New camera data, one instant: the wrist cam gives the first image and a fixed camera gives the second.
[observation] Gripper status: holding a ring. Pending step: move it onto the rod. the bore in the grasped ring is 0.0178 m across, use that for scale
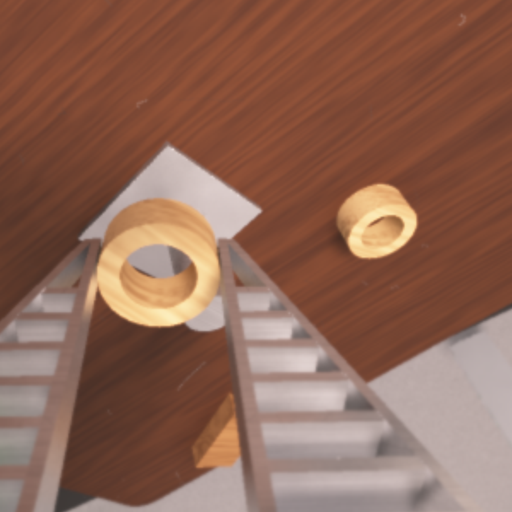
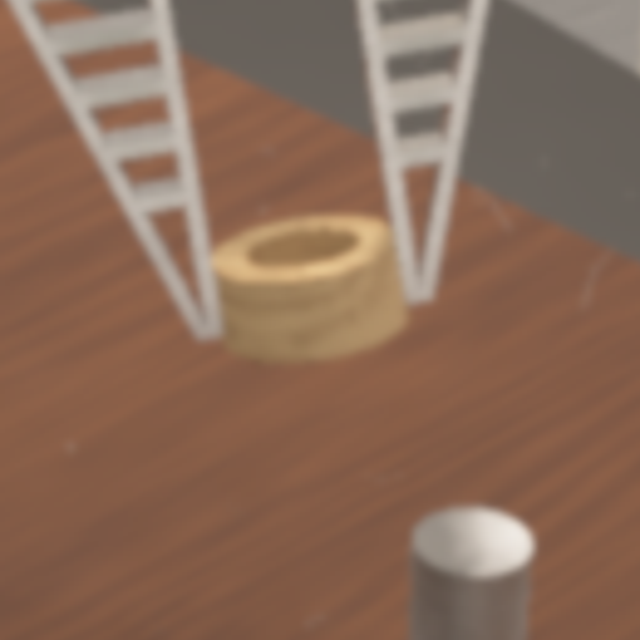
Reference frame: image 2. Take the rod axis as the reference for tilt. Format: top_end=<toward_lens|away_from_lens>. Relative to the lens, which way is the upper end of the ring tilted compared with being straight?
top_end=away_from_lens
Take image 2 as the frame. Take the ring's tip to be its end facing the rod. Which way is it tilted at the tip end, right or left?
right
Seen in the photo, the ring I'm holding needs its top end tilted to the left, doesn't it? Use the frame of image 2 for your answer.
No
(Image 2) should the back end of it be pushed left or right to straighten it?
right
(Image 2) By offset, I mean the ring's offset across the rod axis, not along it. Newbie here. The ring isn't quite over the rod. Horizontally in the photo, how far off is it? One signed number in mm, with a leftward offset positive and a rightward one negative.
+24.2 mm
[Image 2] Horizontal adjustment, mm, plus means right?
24.2 mm
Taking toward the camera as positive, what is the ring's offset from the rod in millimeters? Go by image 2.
-37.9 mm
